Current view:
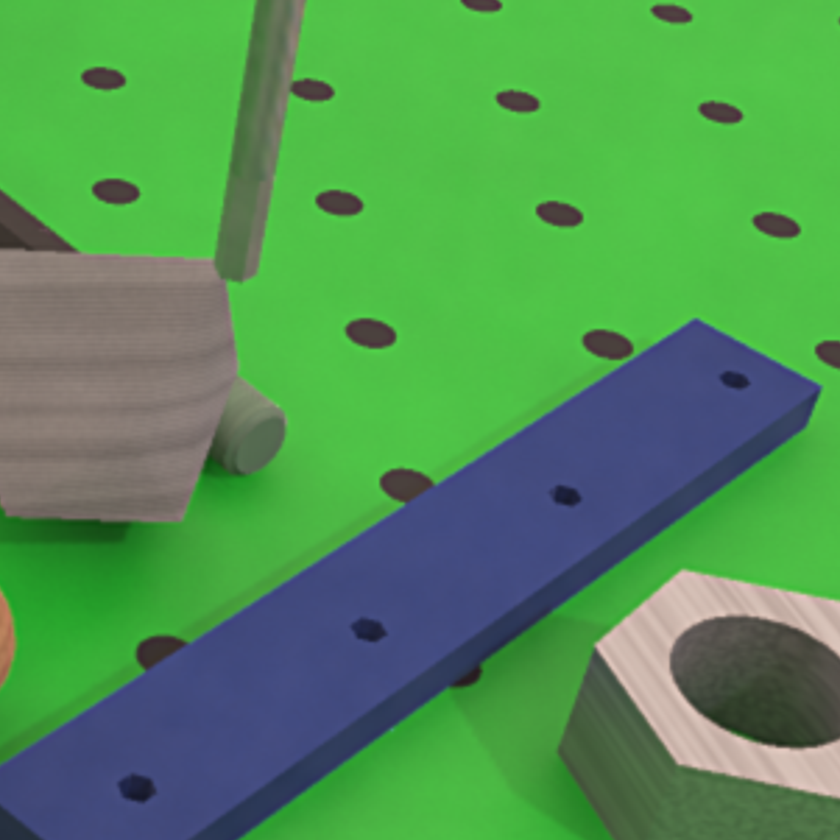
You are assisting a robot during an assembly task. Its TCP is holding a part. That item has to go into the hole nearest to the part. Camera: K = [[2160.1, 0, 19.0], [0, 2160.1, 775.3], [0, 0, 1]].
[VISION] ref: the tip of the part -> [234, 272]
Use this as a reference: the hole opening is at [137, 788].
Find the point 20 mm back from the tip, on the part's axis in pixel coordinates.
[271, 57]

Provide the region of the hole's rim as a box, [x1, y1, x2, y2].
[117, 774, 156, 802]

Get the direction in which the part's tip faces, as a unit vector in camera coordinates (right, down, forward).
[-0.07, 0.69, 0.72]

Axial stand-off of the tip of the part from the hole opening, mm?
61.8 mm

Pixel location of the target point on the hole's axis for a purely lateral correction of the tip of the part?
[218, 292]

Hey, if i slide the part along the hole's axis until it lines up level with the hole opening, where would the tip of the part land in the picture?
[151, 767]

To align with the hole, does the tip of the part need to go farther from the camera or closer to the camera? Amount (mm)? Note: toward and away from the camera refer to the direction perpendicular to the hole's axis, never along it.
closer, 3.5 mm

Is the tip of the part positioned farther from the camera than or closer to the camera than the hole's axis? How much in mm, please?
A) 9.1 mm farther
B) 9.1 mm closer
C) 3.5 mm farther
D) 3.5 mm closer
C
